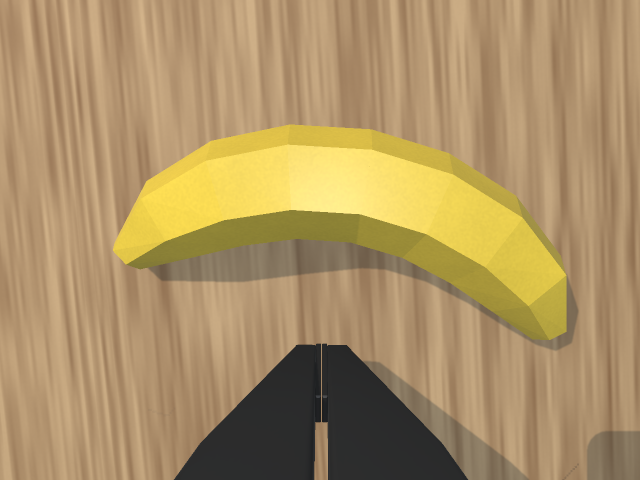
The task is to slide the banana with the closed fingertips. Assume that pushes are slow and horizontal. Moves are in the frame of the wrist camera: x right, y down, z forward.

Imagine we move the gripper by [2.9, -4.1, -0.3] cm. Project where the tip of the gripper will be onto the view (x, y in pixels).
[433, 200]

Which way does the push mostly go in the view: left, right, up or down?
up

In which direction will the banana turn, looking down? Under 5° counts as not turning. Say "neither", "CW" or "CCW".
CCW
